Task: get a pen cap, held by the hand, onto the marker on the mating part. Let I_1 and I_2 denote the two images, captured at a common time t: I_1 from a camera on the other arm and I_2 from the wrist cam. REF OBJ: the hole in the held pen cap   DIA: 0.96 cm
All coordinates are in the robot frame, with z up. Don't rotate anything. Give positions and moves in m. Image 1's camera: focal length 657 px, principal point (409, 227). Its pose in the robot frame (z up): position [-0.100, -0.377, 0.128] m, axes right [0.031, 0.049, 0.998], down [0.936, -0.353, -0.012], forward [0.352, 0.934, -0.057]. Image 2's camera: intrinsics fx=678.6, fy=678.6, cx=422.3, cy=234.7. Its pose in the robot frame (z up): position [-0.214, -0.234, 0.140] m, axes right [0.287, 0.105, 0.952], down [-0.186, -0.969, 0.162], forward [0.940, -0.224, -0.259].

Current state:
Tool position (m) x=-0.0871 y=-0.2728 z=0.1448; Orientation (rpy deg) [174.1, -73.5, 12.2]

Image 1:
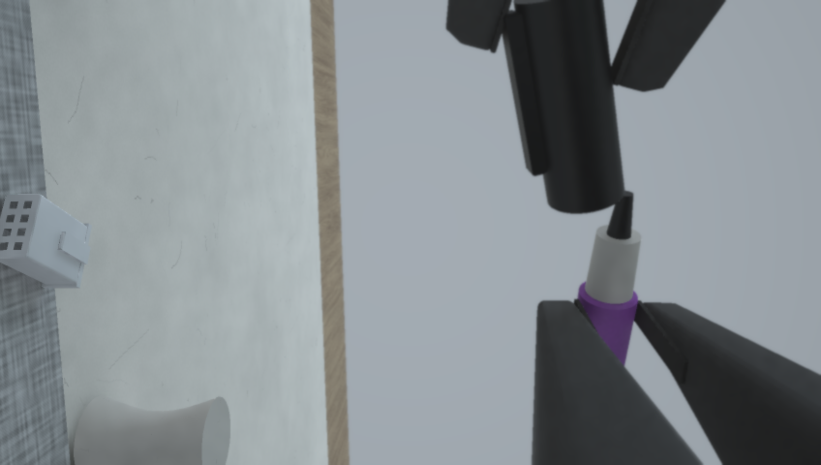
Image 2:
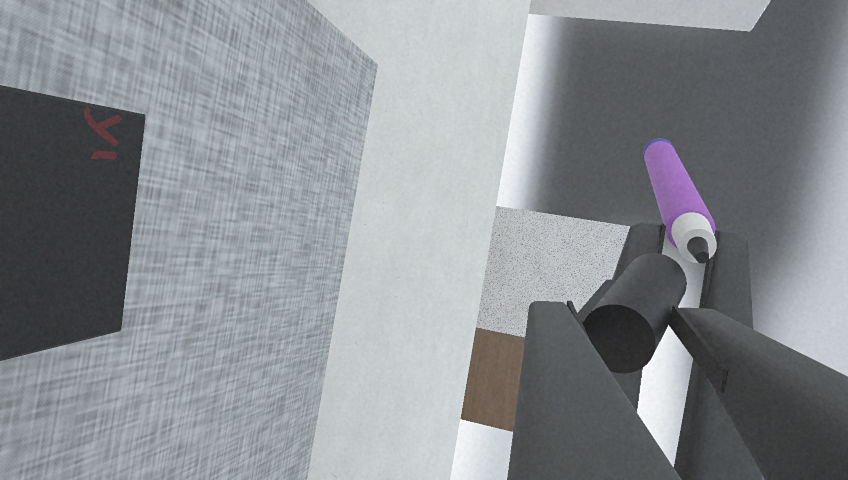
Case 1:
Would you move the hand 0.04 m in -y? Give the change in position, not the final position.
x=0.0000 y=-0.0400 z=0.0000
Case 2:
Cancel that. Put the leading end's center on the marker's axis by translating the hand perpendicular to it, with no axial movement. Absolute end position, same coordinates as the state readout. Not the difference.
x=-0.0873 y=-0.2666 z=0.1533
